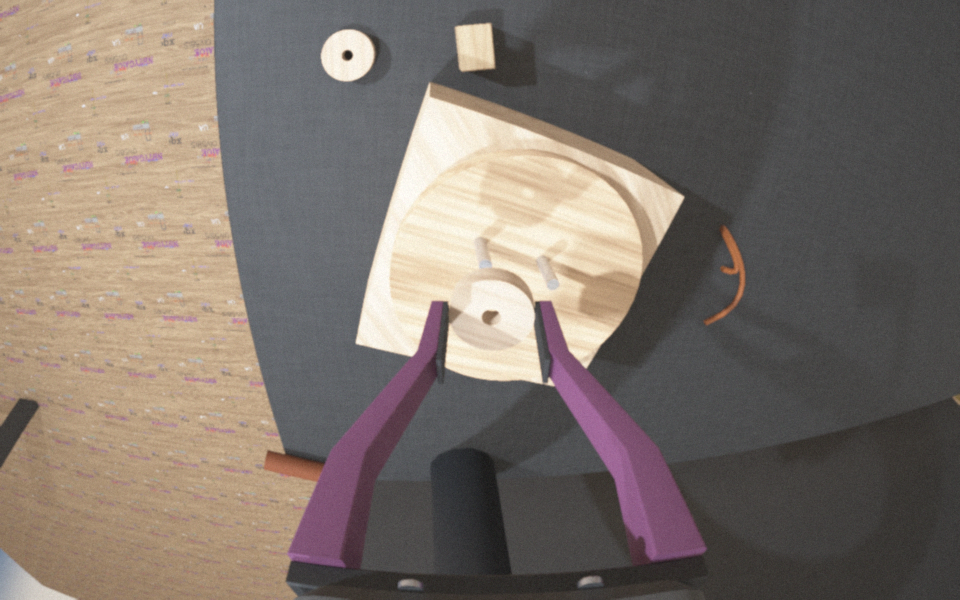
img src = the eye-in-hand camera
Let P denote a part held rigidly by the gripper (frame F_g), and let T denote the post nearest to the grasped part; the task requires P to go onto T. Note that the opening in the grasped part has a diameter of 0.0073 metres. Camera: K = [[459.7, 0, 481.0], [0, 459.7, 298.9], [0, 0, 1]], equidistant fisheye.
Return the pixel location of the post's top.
(485, 265)
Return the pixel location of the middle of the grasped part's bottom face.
(492, 303)
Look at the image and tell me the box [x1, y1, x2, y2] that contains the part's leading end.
[451, 267, 533, 335]
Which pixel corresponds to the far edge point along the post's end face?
(486, 271)
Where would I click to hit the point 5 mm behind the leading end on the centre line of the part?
(491, 310)
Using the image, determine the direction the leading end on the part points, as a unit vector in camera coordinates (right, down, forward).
[0.06, -0.54, 0.84]
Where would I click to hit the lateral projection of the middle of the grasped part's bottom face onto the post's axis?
(495, 306)
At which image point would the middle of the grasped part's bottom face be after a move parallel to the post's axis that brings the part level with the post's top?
(483, 262)
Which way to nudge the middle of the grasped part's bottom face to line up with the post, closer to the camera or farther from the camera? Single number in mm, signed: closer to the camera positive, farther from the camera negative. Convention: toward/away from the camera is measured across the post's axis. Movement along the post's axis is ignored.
-2.0
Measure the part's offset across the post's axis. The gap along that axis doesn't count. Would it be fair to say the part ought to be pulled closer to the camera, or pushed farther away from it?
pushed
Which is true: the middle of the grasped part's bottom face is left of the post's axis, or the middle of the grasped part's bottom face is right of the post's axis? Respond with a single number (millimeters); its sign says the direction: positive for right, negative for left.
-0.7
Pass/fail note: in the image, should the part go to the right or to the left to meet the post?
To the right
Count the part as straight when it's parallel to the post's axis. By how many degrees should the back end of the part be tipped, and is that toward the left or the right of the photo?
9°, toward the right.
